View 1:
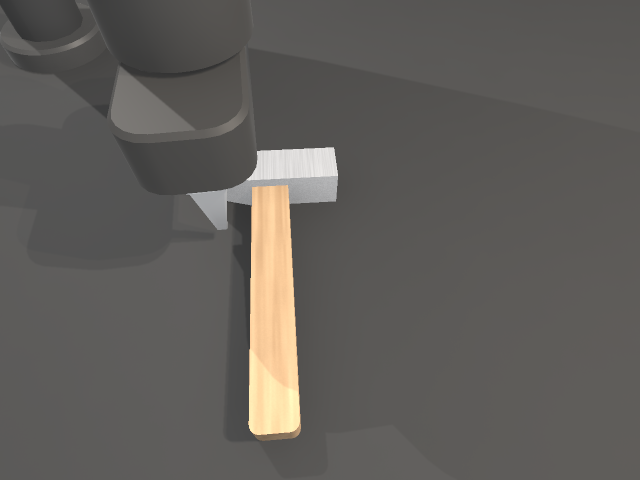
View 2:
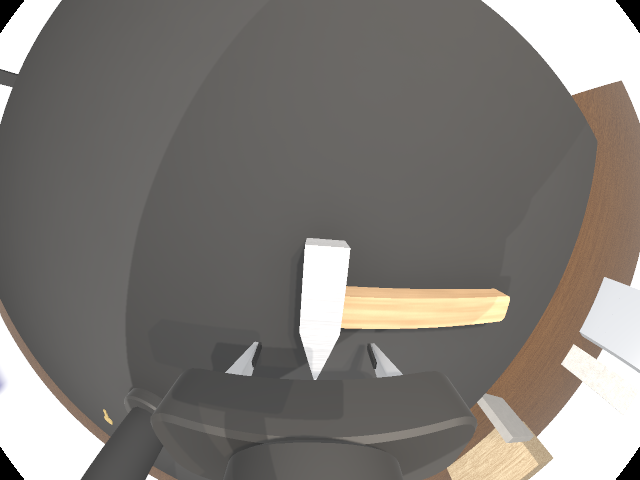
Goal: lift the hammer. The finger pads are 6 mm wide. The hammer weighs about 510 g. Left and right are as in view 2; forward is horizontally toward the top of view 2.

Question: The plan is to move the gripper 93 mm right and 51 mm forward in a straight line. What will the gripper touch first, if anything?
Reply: The hammer
